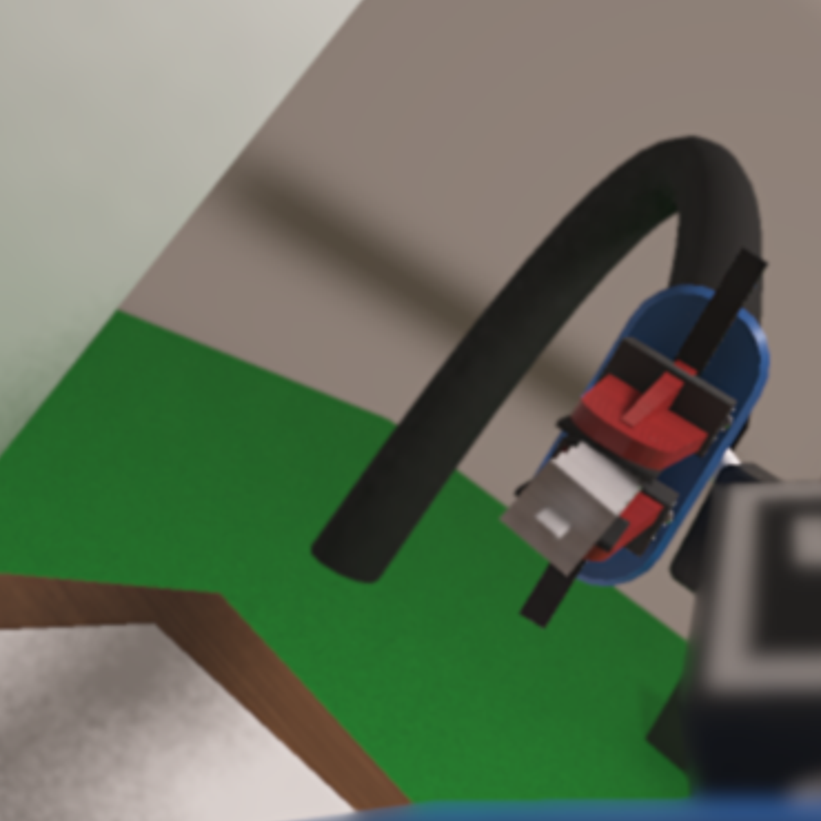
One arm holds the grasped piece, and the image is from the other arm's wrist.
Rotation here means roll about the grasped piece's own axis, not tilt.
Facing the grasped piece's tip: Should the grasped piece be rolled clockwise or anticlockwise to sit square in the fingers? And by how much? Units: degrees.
anticlockwise, 9 degrees

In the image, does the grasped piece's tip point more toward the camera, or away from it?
toward
